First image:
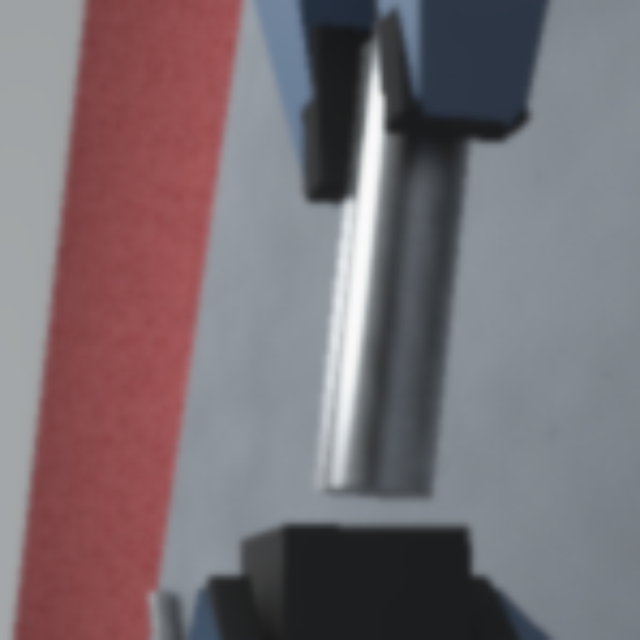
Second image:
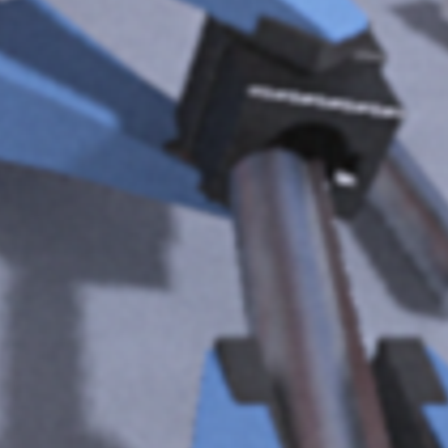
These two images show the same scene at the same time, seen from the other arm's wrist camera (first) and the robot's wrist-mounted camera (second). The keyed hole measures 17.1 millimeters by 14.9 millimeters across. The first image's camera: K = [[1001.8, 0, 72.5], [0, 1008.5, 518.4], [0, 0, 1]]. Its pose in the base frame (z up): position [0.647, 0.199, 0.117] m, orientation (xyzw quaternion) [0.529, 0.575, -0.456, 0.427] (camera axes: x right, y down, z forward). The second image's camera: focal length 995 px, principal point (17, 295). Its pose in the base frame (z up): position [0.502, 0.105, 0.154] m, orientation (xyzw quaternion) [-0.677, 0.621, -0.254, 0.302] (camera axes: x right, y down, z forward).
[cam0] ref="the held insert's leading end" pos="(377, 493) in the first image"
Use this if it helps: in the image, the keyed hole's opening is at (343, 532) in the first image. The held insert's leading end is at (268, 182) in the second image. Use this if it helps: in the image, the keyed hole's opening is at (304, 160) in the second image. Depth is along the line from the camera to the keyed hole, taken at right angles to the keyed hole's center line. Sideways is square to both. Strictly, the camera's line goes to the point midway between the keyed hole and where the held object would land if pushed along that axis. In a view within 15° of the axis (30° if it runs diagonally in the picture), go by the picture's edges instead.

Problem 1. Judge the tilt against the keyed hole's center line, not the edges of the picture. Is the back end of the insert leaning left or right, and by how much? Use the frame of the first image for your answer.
Right, 7°
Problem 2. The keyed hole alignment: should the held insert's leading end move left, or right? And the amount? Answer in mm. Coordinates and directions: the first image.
Left, 4.4 mm
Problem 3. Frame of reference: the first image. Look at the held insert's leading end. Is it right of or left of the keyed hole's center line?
Right
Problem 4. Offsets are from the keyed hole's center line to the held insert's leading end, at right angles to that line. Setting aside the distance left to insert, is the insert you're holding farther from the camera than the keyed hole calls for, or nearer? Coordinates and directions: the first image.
Nearer
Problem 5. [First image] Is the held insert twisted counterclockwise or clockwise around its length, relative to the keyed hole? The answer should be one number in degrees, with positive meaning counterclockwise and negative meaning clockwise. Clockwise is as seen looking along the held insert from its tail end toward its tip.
34
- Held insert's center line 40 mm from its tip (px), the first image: (409, 191)
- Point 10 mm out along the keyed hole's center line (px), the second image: (318, 193)
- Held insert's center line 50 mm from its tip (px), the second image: (310, 418)
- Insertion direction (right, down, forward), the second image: [-0.01, -0.65, 0.76]
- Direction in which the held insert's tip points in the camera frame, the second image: [0.06, -0.73, 0.68]
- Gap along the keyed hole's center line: 4.6 mm
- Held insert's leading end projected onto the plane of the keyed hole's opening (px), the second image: (263, 167)
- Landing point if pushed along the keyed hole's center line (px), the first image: (377, 528)
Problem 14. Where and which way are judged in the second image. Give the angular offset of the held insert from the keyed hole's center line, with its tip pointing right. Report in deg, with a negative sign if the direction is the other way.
6
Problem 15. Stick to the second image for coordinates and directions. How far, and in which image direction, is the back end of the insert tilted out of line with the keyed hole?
6° to the left
